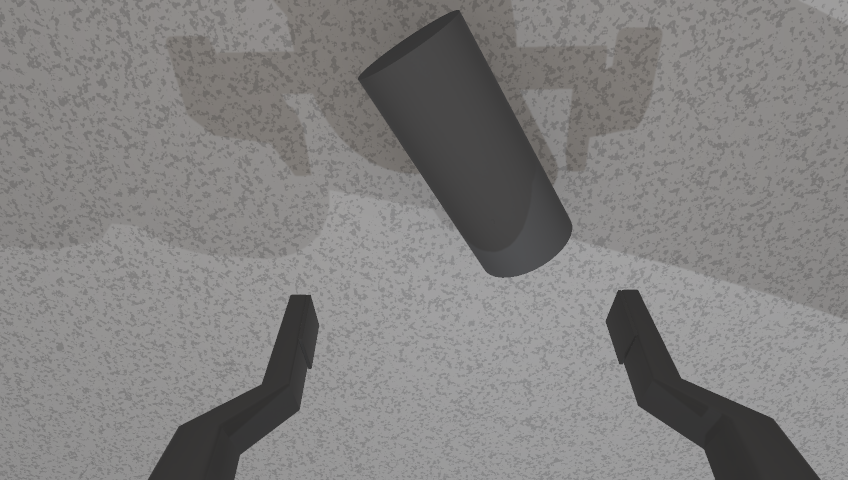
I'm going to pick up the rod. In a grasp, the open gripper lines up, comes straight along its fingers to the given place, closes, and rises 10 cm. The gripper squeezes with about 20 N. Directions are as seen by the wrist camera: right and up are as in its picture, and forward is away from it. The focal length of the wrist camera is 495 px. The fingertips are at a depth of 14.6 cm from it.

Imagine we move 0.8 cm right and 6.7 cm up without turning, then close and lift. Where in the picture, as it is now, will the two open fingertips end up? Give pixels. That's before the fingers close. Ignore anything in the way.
[342, 82] and [639, 77]

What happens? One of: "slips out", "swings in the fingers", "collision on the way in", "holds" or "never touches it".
holds

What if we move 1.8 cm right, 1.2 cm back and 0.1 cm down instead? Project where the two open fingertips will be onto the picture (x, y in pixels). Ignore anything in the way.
[370, 318] and [694, 314]

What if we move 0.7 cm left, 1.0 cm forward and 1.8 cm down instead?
[300, 361] and [576, 357]

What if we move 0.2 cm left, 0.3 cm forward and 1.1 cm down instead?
[312, 344] and [601, 340]
